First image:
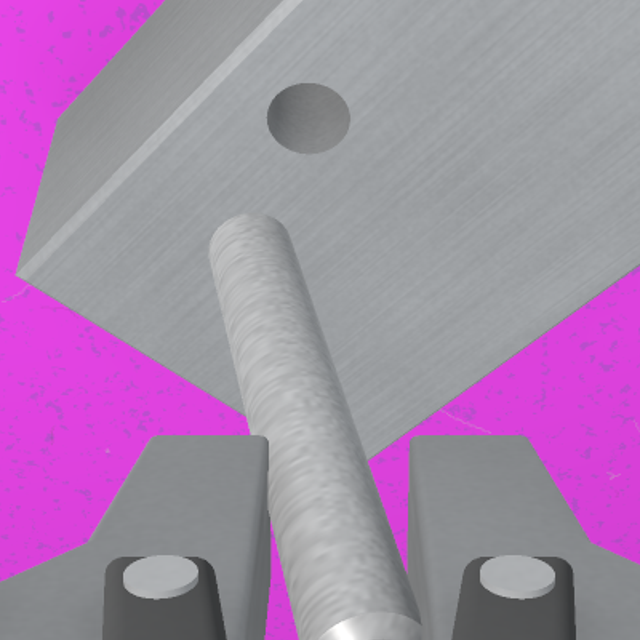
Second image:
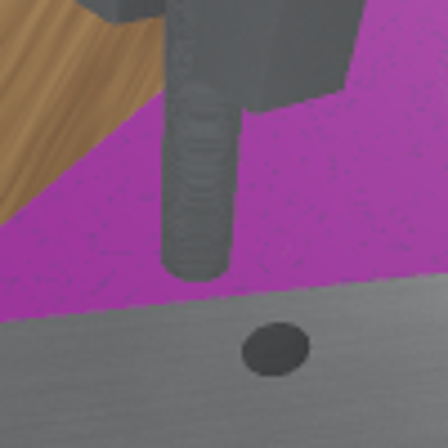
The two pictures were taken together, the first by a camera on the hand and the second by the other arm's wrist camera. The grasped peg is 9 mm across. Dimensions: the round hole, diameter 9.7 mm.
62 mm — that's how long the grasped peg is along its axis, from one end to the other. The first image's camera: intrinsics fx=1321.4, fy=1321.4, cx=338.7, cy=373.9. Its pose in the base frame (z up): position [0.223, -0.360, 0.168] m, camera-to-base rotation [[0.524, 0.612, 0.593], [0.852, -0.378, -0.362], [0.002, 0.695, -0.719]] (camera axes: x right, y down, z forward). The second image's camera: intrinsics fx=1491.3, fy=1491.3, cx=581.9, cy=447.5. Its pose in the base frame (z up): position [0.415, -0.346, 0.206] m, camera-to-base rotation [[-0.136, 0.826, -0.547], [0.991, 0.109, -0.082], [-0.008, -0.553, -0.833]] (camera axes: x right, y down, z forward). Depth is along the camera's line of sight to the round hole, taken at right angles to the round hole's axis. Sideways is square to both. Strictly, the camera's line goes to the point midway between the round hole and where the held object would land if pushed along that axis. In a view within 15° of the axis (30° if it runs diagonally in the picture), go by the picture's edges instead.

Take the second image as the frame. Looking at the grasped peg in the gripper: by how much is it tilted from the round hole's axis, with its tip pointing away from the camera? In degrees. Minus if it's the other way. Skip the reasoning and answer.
5
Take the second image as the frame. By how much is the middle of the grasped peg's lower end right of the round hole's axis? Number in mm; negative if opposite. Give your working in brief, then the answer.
Tip at (195,262), round hole at (276,349)
Gap along the axis ≈ 17.9 mm
Pushed straight in, it lands at (223,345)
Its miss has a component of 48.6 px left
Scale that way ≈ 7.18 px/mm
Offset = 48.6 / 7.18 = 6.8 mm
Answer: -6.8
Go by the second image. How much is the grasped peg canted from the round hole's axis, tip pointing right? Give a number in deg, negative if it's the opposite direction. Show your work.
Tip at (195,262)
30 mm back along its center line: (203,97)
If it were straight, that would be at (137,91)
The difference has a component of 61.5 px right
At about 8.83 px/mm, that's 61.5 / 8.83 = 7.0 mm
Its rear end leans asin(7.0 / 30) = 13° that way, so its tip points left
Answer: -13
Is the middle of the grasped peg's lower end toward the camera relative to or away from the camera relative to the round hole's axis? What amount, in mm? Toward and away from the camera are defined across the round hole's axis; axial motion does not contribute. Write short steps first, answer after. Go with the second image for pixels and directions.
The second image: tip at (195,262), round hole at (276,349)
The first image: tip at (248,244), round hole at (308,119)
Let g be the gap along the axis, d the offset away from the second image's camera, and s the offset to the right in the second image
s ≈ -6.8 mm
In the second image it looks 13.8 mm out along the axis: 0.63 g + 0.78 d + 0.02 s = 13.8
In the first image it looks 13.5 mm out along the axis: 0.55 g - 0.39 d - 0.74 s = 13.5
Solving: g = 17.8 mm, d = 3.5 mm
Answer: 3.5 mm away
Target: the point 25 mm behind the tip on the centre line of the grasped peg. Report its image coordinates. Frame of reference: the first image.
(286,373)
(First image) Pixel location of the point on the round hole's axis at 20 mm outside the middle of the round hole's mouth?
(305,225)
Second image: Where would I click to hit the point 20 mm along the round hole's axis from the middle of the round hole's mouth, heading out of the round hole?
(248,256)
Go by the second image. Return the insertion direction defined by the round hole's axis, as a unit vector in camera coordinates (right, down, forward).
[0.01, 0.55, 0.83]
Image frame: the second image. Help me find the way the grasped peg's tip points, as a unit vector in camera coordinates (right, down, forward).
[-0.24, 0.54, 0.81]
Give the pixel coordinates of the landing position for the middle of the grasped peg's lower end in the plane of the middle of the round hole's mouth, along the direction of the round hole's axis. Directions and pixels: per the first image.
(255,149)
